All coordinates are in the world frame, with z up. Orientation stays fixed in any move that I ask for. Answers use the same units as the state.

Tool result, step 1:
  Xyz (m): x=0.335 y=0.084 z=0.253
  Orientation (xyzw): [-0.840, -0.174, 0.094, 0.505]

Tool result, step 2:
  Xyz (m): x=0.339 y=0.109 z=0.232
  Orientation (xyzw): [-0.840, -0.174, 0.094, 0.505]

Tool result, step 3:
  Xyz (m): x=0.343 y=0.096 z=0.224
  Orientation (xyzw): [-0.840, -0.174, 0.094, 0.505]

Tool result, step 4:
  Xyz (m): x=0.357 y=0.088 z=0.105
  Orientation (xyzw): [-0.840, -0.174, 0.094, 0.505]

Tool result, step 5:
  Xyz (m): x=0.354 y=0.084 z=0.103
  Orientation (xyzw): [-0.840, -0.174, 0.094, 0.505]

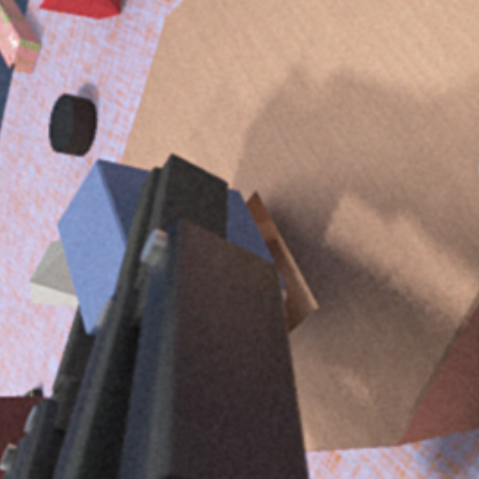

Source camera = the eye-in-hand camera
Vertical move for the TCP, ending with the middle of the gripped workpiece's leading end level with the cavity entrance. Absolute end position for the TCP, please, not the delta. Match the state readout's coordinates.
x=0.354 y=0.084 z=0.098
